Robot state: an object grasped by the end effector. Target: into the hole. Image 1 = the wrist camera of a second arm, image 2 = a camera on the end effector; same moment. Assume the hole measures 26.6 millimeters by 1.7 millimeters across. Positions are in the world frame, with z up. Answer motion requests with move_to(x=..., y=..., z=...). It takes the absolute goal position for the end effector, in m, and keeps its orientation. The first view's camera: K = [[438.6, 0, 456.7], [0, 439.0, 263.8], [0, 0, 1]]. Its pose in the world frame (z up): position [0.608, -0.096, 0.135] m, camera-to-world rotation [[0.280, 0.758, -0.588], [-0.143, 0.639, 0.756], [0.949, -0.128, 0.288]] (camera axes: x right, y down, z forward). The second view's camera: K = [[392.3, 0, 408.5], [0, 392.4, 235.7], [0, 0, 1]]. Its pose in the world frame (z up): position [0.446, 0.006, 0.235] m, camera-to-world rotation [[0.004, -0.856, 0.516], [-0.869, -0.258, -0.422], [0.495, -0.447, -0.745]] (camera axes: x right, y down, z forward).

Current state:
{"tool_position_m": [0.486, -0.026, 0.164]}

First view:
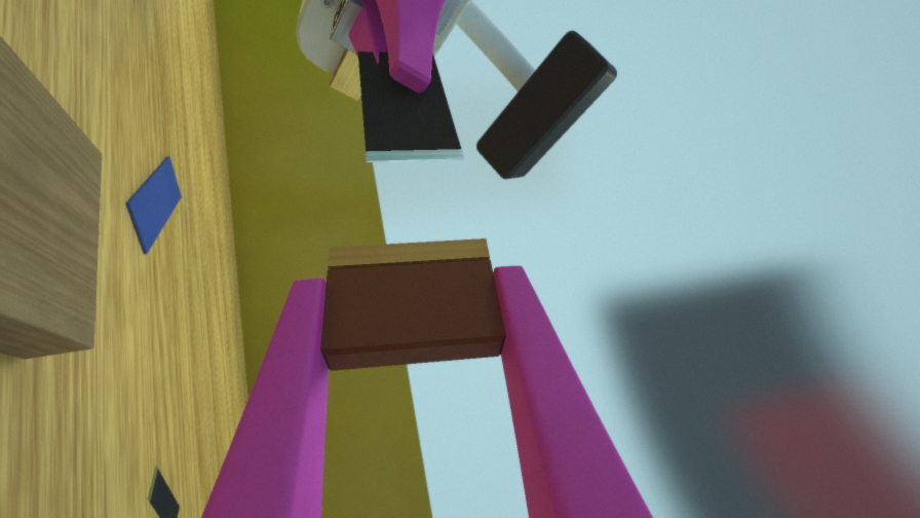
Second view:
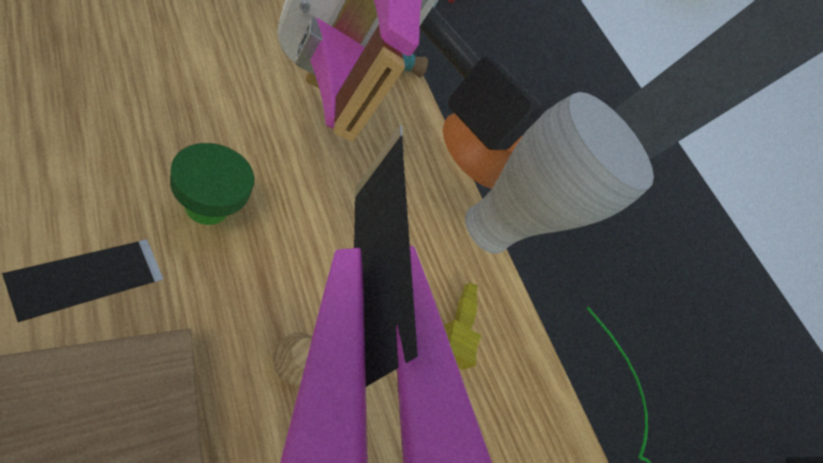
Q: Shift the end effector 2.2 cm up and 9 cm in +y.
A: move_to(x=0.486, y=0.064, z=0.186)
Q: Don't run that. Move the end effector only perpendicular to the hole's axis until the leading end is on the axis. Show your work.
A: Now at [0.486, -0.026, 0.164]
Move by [-0.001, 0.000, -0.003]
x: 0.486 - 0.001 = 0.485
y: -0.026 + 0.000 = -0.026
z: 0.164 - 0.003 = 0.161
Answer: move_to(x=0.485, y=-0.026, z=0.161)
